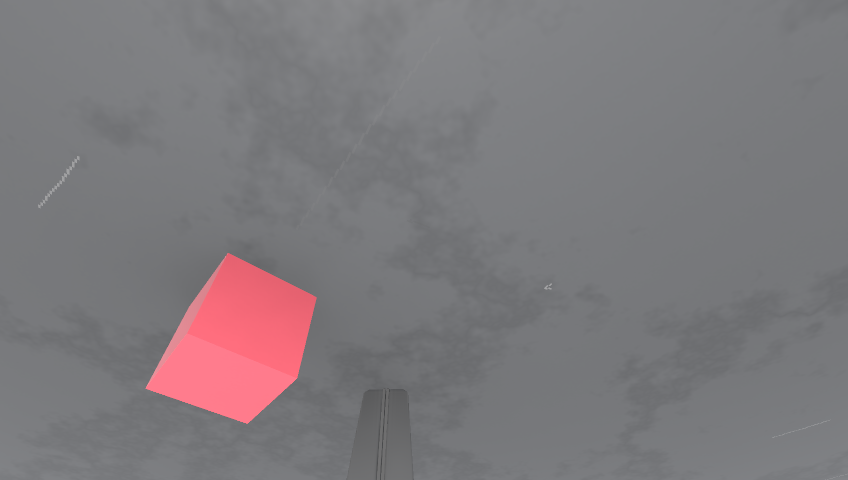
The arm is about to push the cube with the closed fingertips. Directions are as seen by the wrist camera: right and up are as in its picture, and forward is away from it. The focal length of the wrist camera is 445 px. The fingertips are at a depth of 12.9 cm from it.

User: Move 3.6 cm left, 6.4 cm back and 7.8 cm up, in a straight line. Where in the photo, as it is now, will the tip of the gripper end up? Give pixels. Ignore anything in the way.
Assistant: (102, 8)

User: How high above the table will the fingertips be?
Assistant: 0.5 cm

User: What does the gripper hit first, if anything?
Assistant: The cube
